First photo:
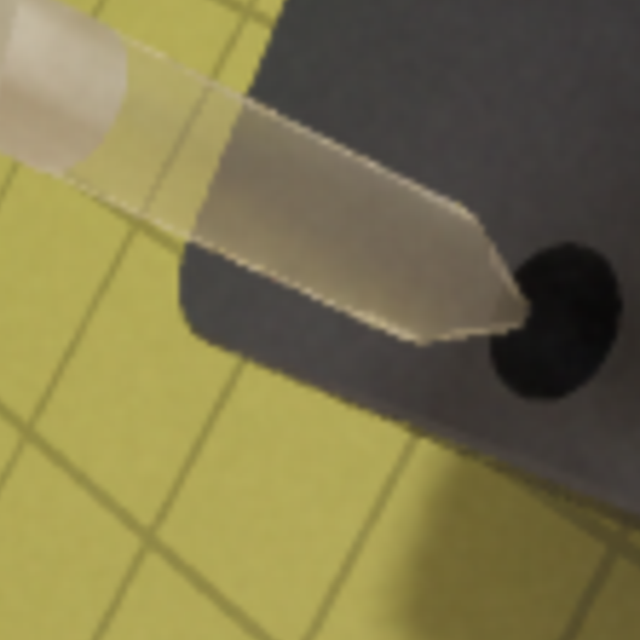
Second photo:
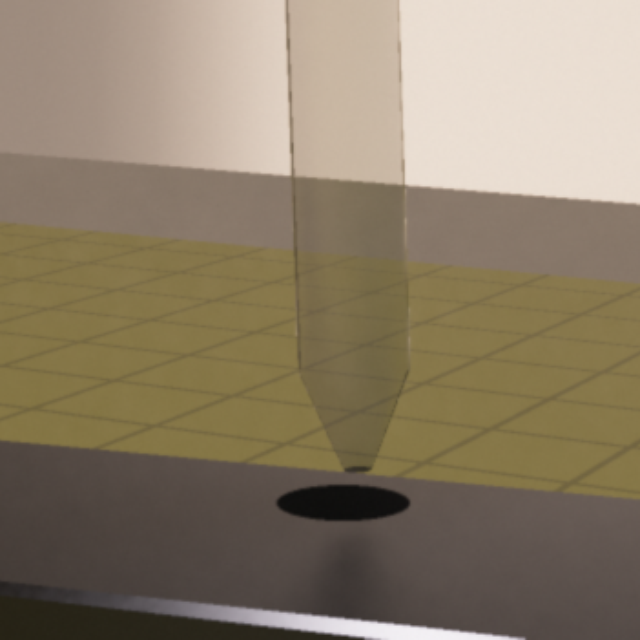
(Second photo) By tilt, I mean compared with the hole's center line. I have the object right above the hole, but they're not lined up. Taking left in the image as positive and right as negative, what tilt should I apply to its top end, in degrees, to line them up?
-2°

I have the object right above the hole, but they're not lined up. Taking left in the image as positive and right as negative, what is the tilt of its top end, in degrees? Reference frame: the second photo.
2°

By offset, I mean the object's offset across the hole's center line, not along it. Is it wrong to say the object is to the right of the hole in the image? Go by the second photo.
No

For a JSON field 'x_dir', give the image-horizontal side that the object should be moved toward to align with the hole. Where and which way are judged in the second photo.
left

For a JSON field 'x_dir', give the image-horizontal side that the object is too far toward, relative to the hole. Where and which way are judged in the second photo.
right
